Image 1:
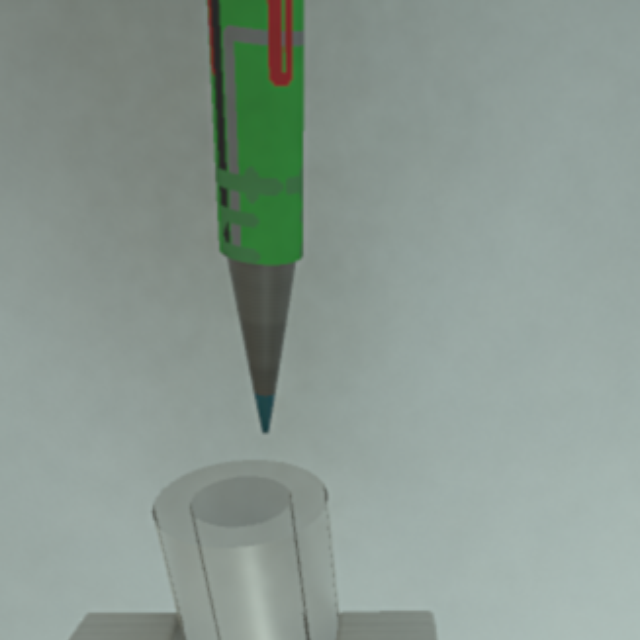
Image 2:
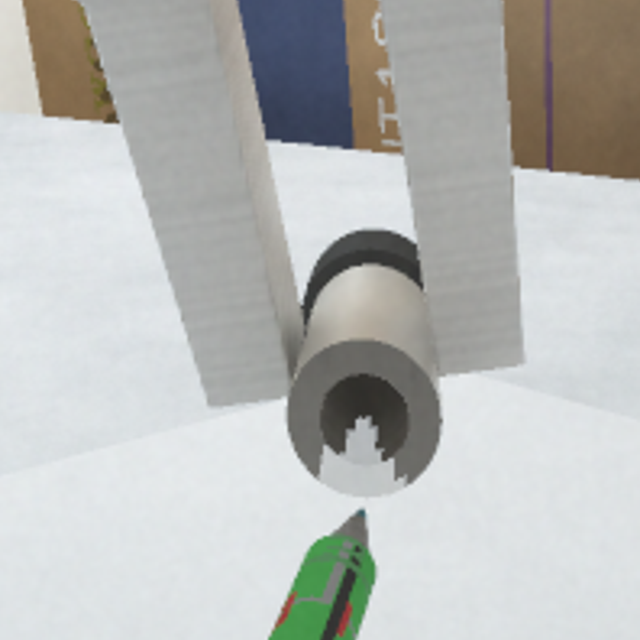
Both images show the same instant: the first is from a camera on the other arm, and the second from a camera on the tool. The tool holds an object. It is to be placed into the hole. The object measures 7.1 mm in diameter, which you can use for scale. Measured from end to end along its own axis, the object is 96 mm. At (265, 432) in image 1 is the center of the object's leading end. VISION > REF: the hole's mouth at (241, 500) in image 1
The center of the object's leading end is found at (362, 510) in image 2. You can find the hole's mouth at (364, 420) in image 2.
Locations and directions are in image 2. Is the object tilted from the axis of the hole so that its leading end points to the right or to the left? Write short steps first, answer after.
Leading end at (362, 510)
30 mm back along its center line: (317, 627)
If it were straight, that would be at (352, 616)
The difference has a component of 33.8 px to the left
At about 11.3 px/mm, that's 33.8 / 11.3 = 3.0 mm
Its rear end leans asin(3.0 / 30) = 6° that way, so its leading end points to the right
Answer: Right
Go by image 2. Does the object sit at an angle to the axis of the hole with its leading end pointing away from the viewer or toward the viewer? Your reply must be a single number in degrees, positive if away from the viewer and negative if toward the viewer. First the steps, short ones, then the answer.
Leading end at (362, 510)
30 mm back along its center line: (317, 627)
If it were straight, that would be at (352, 616)
The difference has a component of 16.3 px away from the viewer
At about 10.6 px/mm, that's 16.3 / 10.6 = 1.5 mm
Its rear end leans asin(1.5 / 30) = 3° that way, so its leading end points toward the viewer
Answer: -3
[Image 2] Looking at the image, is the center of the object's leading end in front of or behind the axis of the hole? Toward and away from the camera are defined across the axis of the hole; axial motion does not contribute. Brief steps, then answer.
Image 2: leading end at (362, 510), hole at (364, 420)
Image 1: leading end at (265, 432), hole at (241, 500)
Let g be the gap along the axis, d the offset away from image 2's camera, and s the offset to the right in image 2
s ≈ 0.7 mm
In image 2 it looks 9.0 mm out along the axis: 0.25 g + 0.97 d - 0.01 s = 9.0
In image 1 it looks 6.2 mm out along the axis: 0.88 g + 0.43 d + 0.23 s = 6.2
Solving: g = 2.7 mm, d = 8.6 mm
Answer: Behind
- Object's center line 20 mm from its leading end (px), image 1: (260, 206)
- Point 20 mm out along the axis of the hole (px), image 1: (202, 274)
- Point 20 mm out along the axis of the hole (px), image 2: (358, 477)
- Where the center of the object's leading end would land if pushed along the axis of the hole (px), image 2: (363, 502)
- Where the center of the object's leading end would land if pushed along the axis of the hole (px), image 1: (269, 457)
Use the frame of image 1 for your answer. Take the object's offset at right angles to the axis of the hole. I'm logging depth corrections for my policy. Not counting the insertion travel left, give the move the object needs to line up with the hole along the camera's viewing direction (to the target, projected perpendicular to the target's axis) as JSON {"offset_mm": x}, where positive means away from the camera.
{"offset_mm": -8.0}
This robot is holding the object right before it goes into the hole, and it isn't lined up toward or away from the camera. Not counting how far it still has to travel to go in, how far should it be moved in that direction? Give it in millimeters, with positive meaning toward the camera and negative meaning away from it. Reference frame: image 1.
+8.0 mm
